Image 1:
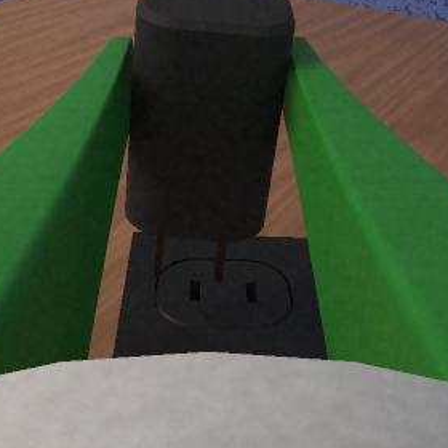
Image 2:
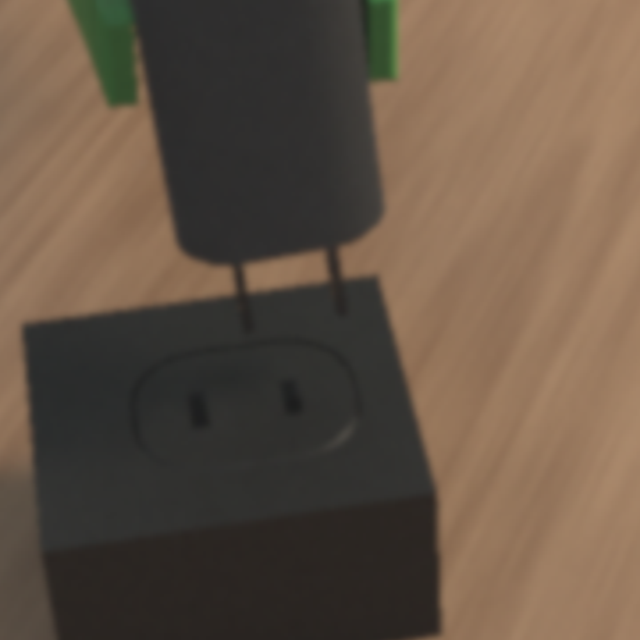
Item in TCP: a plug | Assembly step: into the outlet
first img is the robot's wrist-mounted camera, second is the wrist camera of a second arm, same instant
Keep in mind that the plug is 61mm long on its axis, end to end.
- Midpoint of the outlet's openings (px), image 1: (223, 291)
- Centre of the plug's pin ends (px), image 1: (188, 270)
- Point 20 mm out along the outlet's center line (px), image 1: (227, 214)
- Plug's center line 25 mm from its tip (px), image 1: (198, 170)
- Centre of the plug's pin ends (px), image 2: (293, 312)
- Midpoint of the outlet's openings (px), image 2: (245, 403)
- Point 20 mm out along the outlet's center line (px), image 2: (233, 289)
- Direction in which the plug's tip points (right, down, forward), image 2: [0.09, 0.80, 0.59]
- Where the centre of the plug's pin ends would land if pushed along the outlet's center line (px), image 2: (297, 366)
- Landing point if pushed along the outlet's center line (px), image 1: (186, 307)
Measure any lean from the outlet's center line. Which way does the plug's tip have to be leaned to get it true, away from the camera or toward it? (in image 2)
Away
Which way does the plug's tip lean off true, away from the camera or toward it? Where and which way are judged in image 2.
Toward
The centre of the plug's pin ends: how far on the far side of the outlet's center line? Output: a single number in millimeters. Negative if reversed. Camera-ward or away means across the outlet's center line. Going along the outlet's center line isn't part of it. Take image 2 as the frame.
+6.5
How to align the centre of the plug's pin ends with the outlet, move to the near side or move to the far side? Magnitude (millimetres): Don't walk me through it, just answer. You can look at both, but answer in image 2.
Near side, 6.5 mm
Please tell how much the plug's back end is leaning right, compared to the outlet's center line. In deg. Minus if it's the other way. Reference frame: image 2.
-4
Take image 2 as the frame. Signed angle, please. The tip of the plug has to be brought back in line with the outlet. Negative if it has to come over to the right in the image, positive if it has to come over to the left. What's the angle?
4°
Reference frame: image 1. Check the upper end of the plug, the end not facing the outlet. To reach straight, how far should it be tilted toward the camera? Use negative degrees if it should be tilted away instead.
-4°
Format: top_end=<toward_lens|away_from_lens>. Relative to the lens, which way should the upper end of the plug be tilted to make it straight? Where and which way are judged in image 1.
top_end=away_from_lens
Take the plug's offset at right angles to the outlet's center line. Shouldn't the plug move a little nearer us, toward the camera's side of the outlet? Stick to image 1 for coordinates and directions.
No
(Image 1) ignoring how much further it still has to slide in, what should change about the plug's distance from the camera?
make it farther
